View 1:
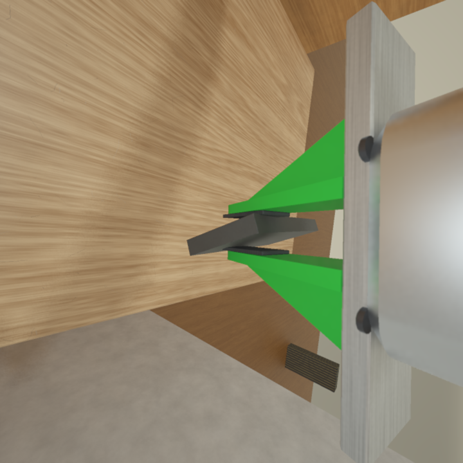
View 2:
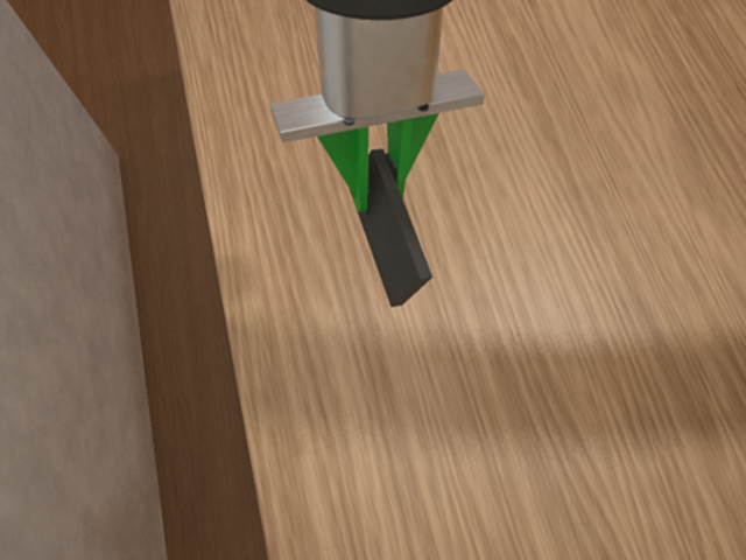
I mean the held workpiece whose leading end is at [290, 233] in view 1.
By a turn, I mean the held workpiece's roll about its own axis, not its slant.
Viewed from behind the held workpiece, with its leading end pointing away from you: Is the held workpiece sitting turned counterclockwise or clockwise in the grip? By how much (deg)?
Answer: counterclockwise, 17°
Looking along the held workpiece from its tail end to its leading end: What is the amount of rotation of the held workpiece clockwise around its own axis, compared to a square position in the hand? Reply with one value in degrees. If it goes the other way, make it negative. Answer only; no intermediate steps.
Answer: -17
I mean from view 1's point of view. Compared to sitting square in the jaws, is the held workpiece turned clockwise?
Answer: no
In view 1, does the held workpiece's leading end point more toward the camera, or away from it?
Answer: away
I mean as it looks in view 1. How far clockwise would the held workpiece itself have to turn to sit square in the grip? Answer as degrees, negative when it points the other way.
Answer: 17
